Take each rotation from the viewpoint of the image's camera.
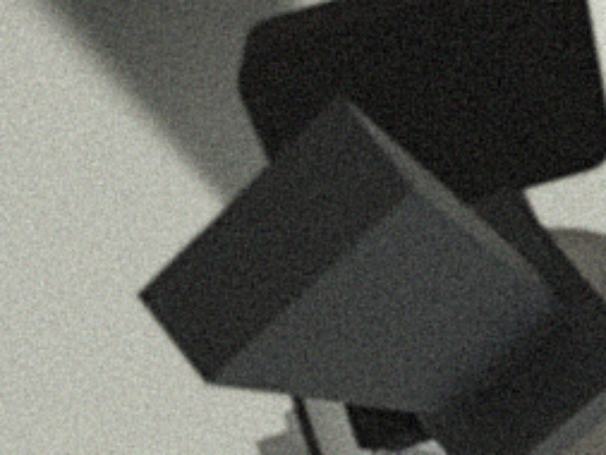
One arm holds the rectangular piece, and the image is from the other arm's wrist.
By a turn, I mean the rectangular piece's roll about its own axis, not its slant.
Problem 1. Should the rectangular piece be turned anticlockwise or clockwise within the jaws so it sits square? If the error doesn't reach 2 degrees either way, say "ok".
Clockwise

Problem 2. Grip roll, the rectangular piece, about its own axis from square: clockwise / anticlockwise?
Anticlockwise

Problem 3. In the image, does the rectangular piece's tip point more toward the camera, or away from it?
Toward
